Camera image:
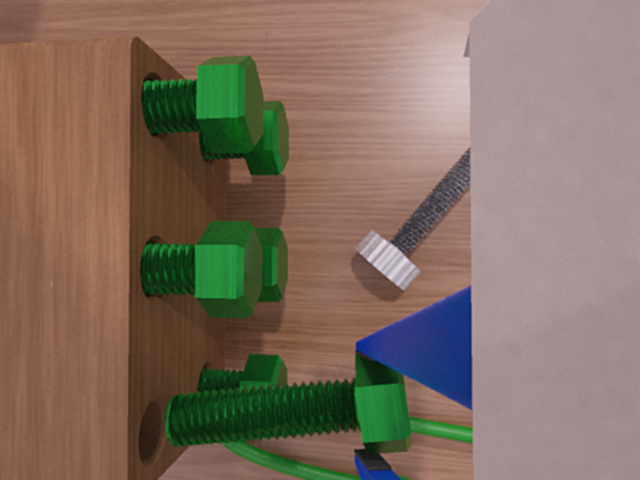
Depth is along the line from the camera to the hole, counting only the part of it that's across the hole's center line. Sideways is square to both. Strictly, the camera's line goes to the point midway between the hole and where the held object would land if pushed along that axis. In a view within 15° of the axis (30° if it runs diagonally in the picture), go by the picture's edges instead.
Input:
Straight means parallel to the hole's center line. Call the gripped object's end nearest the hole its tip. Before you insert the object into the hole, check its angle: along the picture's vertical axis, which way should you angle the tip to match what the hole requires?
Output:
Up

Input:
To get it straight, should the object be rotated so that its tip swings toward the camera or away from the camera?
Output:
Toward the camera

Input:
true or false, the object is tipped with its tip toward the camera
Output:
false

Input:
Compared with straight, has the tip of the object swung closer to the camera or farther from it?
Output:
farther

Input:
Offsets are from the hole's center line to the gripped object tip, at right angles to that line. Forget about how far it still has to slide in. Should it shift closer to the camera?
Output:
Yes

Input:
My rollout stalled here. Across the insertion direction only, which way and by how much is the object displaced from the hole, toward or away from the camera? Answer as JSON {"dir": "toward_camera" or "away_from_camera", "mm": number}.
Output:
{"dir": "away_from_camera", "mm": 2}

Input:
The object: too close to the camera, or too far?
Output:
Too far

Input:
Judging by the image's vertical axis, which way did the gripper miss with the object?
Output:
Up
